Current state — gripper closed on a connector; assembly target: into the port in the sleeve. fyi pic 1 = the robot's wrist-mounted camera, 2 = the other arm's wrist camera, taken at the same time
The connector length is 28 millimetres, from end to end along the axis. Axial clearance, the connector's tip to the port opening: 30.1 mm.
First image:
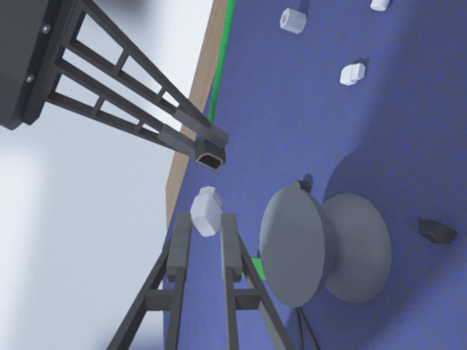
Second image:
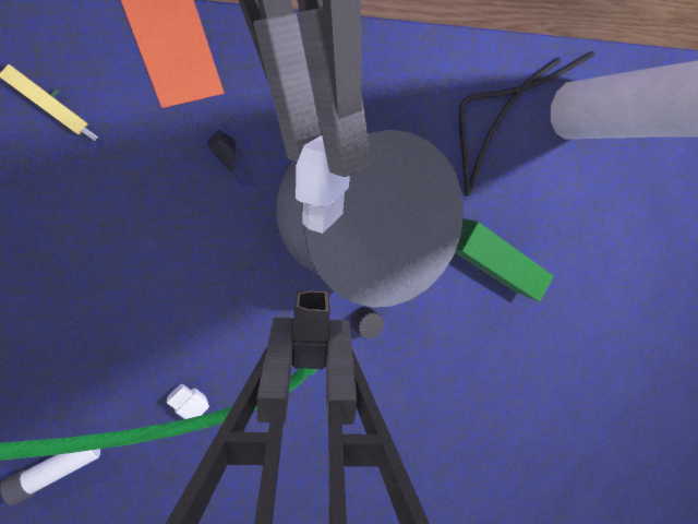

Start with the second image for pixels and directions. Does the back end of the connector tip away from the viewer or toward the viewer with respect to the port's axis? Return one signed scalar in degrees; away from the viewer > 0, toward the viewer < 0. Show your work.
If it were straight, the connector would be seen about 78° from end-on
It's seen about 61° from end-on
Its back end leans 78 - 61 = 17° toward the viewer, so its leading end points away from the viewer
Final answer: -17

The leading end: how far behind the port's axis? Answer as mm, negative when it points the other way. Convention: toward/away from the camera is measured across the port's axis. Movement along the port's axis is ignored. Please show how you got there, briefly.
The second image: leading end at [321, 220], port at [312, 300]
The first image: leading end at [212, 195], port at [210, 161]
Let g be the gap along the axis, d the offset away from the second image's camera, and s the offset to the right in the second image
s ≈ 1.7 mm
In the second image it looks 28.2 mm out along the axis: 0.92 g + 0.38 d = 28.2
In the first image it looks -0.1 mm across the axis (right is positive): 0.78 d - 0.62 s = -0.1
Solving: g = 30.1 mm, d = 1.2 mm
Final answer: 1.2

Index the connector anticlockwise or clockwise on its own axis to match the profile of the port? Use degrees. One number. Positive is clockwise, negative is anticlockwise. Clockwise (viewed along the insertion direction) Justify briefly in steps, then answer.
Across its leading end, its midline runs from [310, 217] to [333, 224]
Matched to the port, that would run from [308, 219] to [334, 221]
So it's rolled about 26° clockwise
Final answer: -26

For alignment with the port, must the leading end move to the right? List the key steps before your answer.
Leading end at [321, 220], port at [312, 300]
Gap along the axis ≈ 30.1 mm
Pushed straight in, it lands at [317, 299]
Its miss has a component of 4.7 px to the right
Scale that way ≈ 2.69 px/mm
Offset = 4.7 / 2.69 = 1.7 mm
Final answer: no

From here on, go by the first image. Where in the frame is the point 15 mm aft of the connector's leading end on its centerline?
[208, 211]

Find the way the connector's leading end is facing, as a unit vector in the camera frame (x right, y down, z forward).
[0.13, -0.58, 0.81]

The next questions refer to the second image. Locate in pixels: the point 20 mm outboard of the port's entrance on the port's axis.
[315, 248]

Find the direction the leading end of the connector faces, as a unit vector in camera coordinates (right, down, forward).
[-0.08, 0.82, 0.56]

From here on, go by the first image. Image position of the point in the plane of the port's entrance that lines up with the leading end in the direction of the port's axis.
[210, 163]

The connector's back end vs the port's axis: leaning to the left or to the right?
left

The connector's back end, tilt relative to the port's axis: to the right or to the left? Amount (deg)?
13° left
